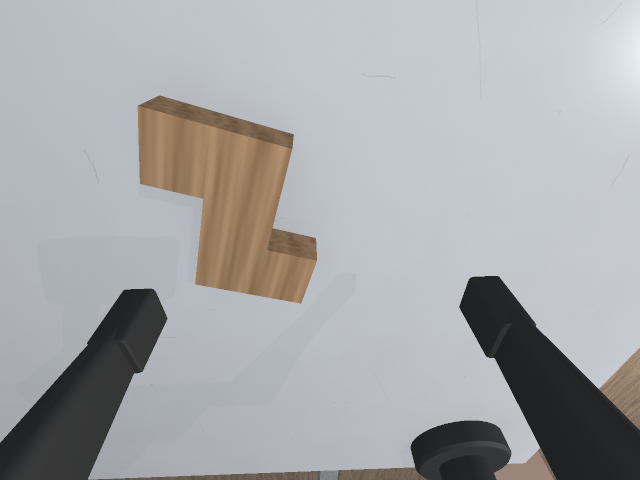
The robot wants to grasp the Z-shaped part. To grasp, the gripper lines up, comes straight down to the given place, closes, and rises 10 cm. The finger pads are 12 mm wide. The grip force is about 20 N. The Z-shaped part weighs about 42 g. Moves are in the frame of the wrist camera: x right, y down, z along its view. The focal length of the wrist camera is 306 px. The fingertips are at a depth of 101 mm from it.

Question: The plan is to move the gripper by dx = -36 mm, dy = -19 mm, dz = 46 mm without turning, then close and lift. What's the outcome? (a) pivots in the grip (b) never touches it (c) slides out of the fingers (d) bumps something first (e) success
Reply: e
